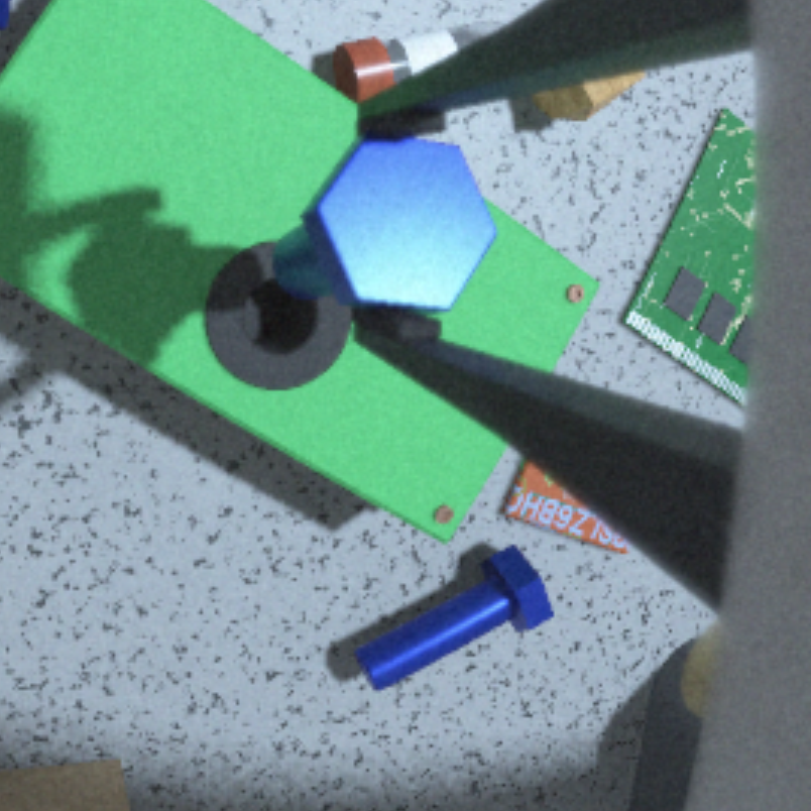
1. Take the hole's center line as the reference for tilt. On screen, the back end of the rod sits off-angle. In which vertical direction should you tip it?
Down
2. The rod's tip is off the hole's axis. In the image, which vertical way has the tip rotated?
Down
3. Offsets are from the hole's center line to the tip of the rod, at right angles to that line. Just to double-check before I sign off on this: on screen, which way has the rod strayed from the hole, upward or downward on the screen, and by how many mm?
Upward, 11.3 mm
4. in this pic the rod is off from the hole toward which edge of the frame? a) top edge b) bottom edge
a
